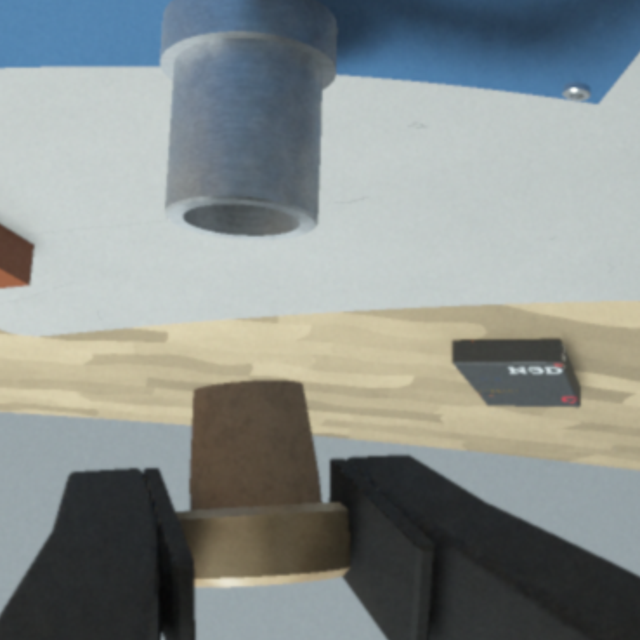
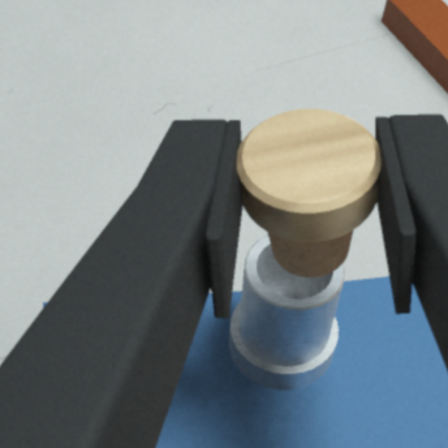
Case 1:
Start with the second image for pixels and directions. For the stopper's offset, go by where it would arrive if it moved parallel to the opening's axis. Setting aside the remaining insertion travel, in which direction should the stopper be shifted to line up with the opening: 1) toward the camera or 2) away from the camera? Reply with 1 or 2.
2

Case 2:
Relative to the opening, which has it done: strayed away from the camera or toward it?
toward

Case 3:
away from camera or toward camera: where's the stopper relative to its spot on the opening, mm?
toward camera, 14.9 mm

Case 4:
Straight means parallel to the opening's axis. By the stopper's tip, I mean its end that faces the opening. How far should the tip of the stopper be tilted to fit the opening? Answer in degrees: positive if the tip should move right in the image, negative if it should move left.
-7°

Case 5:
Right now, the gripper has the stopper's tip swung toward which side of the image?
Right

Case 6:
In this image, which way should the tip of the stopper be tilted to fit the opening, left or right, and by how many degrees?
Left, 7 degrees

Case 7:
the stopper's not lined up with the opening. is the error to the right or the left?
to the right

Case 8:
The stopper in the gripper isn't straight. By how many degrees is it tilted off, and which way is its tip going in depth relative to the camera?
3°, tip away from the camera

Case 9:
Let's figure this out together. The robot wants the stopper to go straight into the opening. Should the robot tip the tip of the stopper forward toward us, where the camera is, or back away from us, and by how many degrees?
Forward toward us, 3 degrees.
